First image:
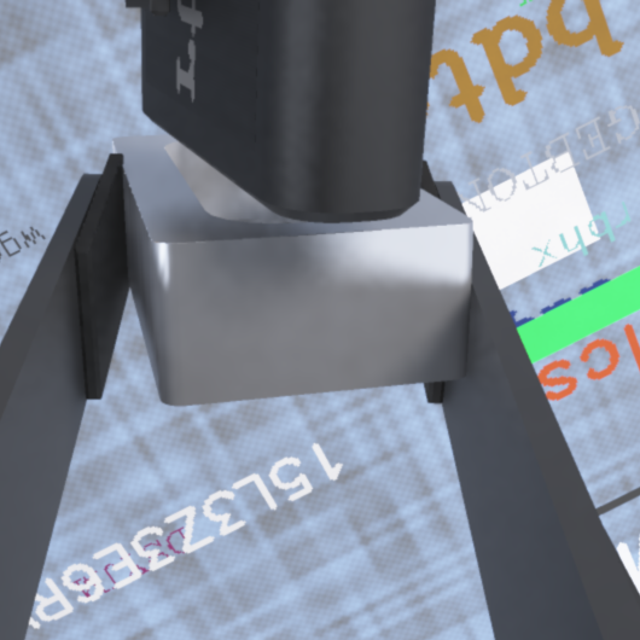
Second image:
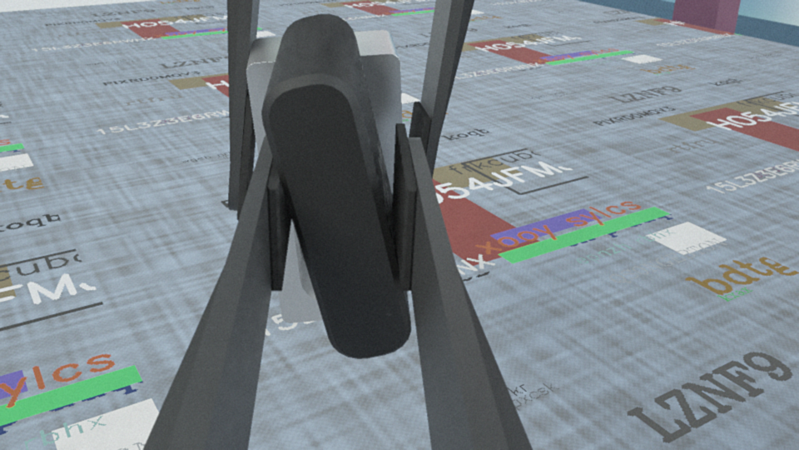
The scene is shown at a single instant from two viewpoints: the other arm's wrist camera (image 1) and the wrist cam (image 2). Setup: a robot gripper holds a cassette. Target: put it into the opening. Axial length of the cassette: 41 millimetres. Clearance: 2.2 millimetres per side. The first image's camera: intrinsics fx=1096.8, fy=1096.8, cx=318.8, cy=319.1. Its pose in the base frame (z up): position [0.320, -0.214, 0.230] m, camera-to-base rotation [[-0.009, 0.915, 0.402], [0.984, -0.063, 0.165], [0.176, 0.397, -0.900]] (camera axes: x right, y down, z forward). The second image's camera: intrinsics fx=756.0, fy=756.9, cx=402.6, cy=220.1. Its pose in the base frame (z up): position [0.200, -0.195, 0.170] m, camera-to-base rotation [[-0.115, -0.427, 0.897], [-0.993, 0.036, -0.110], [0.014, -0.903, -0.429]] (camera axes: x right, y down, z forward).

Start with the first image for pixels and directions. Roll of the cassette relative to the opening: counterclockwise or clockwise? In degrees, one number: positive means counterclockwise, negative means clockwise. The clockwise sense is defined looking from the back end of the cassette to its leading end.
9
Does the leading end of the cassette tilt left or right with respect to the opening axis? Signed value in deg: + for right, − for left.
-3
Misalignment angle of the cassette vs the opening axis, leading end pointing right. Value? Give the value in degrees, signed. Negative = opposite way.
-3
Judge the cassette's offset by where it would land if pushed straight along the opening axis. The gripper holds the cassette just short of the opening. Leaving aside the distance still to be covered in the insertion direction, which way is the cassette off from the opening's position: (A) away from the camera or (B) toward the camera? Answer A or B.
B
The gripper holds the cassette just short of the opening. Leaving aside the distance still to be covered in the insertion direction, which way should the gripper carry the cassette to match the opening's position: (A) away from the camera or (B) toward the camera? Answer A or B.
A
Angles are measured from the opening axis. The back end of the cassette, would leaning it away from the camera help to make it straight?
Yes
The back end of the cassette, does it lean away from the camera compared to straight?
No
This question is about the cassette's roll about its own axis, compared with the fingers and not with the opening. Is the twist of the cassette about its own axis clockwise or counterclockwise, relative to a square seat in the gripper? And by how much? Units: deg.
counterclockwise, 14°
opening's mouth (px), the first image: (261, 170)
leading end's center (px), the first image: (260, 157)
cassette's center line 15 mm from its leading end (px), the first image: (264, 10)
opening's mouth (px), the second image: (333, 202)
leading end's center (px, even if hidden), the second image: (343, 139)
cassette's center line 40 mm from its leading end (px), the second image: (342, 231)
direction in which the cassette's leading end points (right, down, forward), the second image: [-0.07, -0.47, 0.88]
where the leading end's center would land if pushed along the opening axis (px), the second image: (342, 130)
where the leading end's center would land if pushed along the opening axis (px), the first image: (261, 200)
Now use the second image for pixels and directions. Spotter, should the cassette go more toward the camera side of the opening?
No
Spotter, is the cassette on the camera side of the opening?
Yes
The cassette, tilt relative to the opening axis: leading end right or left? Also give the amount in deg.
right, 3°
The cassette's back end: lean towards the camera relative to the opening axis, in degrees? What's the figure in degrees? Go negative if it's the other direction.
3
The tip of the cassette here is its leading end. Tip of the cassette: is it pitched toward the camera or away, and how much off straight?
Away, 3°
